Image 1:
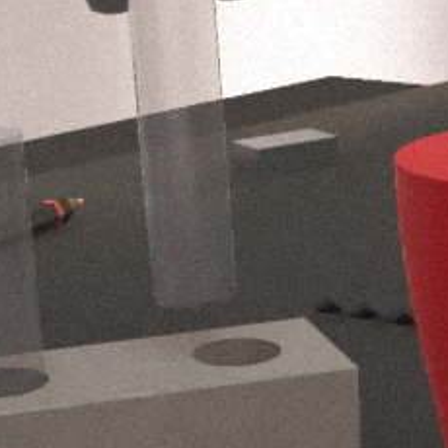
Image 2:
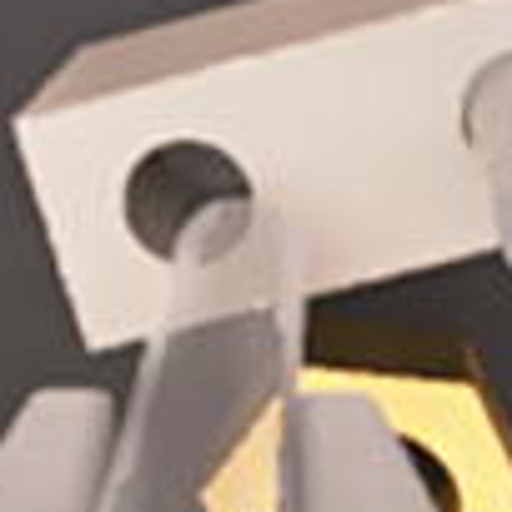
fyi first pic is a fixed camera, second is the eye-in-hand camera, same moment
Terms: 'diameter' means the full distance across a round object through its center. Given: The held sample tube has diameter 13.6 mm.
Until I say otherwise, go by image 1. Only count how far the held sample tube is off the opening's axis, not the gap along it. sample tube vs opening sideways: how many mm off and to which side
6 mm, left

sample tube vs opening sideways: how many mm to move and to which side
6 mm, right

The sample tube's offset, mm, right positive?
-6 mm

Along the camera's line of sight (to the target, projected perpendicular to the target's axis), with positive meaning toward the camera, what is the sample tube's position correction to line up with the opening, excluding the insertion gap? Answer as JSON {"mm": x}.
{"mm": 4}

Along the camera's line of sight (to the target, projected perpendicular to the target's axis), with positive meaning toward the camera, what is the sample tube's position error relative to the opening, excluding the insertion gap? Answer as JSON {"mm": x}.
{"mm": -4}
